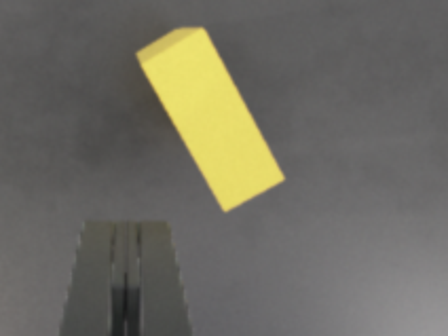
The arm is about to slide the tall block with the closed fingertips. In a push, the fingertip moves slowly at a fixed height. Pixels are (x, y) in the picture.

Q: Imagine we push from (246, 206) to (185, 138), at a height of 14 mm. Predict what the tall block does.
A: It slides, and turns clockwise by about 35° (seen from above).
